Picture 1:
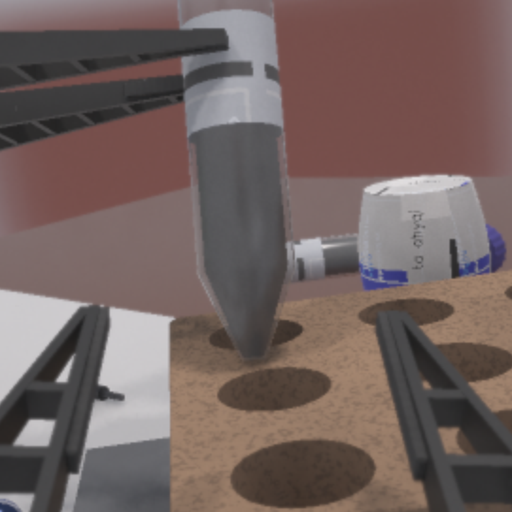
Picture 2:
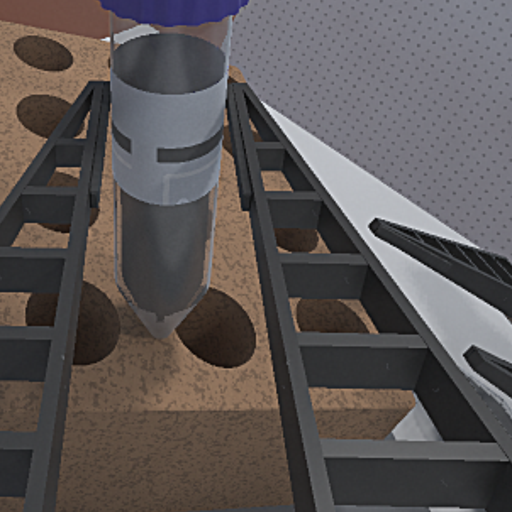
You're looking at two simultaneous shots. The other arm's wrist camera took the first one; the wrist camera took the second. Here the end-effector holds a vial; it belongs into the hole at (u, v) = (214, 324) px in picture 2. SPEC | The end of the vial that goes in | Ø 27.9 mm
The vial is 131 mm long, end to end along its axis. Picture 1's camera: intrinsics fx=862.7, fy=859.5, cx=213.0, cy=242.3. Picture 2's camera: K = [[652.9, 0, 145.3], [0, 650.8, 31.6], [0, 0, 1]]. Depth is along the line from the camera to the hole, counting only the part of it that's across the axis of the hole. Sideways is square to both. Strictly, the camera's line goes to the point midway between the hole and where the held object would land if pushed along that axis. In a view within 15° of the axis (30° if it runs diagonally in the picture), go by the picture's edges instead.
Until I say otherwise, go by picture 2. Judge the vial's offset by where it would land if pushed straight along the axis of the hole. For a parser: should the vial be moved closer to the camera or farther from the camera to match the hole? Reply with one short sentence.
It should be moved farther from the camera.
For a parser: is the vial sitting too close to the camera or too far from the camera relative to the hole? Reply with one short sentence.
It is too close to the camera.
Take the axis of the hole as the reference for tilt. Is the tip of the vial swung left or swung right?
It's swung right.
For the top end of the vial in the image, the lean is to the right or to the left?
left
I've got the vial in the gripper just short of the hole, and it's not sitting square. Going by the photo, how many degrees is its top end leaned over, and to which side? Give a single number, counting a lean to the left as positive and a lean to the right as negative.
17°
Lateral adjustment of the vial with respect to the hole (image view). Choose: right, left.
Right
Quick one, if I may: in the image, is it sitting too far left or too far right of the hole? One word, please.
left
